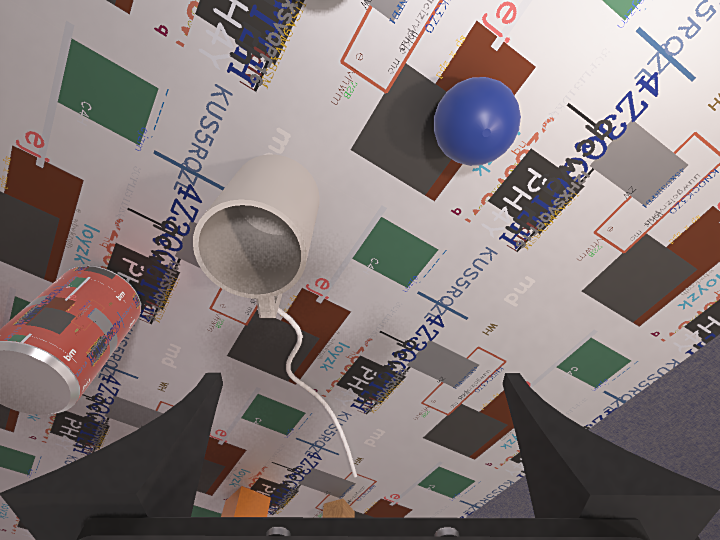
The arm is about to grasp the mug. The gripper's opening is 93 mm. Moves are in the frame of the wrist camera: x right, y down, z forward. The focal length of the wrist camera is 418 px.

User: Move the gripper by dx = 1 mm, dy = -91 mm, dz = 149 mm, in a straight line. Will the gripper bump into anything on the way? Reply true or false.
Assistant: true
